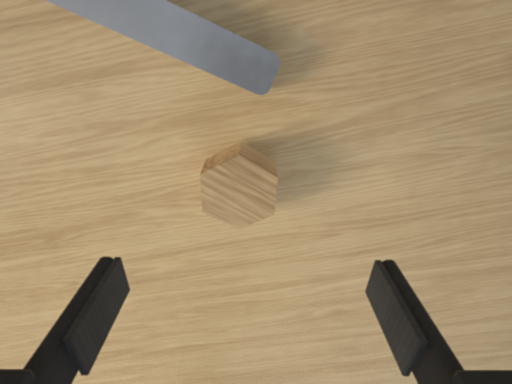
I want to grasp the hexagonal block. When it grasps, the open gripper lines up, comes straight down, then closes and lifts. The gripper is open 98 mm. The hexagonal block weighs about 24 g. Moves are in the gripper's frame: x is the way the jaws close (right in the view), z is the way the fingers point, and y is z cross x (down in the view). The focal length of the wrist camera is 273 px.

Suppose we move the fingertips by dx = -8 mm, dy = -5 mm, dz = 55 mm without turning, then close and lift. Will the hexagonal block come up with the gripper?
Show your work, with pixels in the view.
Open fingertips: (148, 194) and (321, 196)
Their height above the table: 30 mm
Way in: clear.
Between the pads: nothing. They close 7 mm short of it.
Answer: No

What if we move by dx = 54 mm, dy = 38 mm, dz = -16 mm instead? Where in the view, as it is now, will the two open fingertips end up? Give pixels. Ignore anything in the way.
(259, 369) and (488, 369)

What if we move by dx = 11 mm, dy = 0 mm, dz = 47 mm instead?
(180, 210) and (357, 212)

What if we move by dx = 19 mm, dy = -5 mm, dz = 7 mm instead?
(178, 252) and (410, 255)

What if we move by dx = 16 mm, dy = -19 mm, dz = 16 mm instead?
(171, 211) and (403, 215)

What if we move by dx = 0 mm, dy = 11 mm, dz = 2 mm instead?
(133, 287) and (361, 289)

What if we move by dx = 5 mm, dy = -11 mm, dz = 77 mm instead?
(180, 168) and (335, 171)

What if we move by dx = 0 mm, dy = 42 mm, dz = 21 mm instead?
(158, 300) and (337, 301)

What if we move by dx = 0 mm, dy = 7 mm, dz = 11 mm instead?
(139, 266) and (356, 269)
